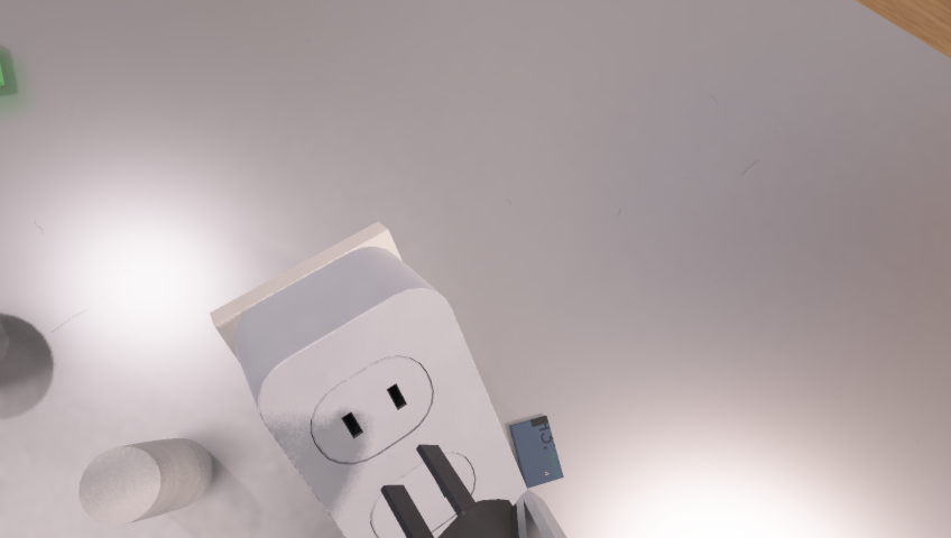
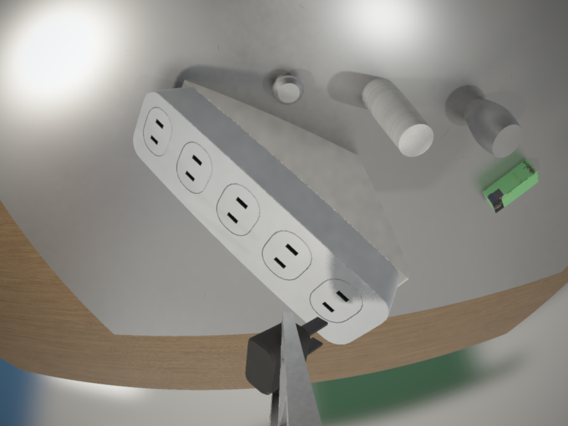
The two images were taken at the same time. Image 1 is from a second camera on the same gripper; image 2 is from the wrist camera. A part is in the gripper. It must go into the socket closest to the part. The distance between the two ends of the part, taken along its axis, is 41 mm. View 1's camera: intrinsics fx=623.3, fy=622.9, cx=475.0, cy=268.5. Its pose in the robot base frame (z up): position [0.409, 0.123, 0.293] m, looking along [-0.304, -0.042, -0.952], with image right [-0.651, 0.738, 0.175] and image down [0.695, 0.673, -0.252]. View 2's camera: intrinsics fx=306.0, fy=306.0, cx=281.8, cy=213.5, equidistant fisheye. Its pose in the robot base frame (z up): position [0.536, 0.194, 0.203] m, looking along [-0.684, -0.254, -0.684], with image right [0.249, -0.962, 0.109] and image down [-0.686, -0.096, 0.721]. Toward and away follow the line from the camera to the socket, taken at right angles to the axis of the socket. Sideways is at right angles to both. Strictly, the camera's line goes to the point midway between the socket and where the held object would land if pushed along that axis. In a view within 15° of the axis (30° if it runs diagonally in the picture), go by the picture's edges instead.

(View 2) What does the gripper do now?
Tilt the part's back end 19 degrees to the right and 7 degrees further from the camera, pivoting on its leading end. Roll it 34 degrees clockwise, as seen from its back end. Shift the part 1 mm to the left. Then push it straight in.
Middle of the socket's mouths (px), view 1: (375, 411)
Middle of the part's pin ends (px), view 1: (408, 466)
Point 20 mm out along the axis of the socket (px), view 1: (406, 458)
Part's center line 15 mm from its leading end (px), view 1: (443, 524)
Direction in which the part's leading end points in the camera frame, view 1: [-0.54, -0.61, 0.58]
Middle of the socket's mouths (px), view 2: (335, 301)
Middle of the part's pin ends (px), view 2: (320, 331)
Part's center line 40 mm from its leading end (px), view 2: (259, 367)
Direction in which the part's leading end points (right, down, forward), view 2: [0.69, -0.11, 0.72]
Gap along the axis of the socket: 23 mm
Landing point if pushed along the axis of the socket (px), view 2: (337, 302)
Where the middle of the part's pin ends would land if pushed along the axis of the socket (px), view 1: (371, 409)
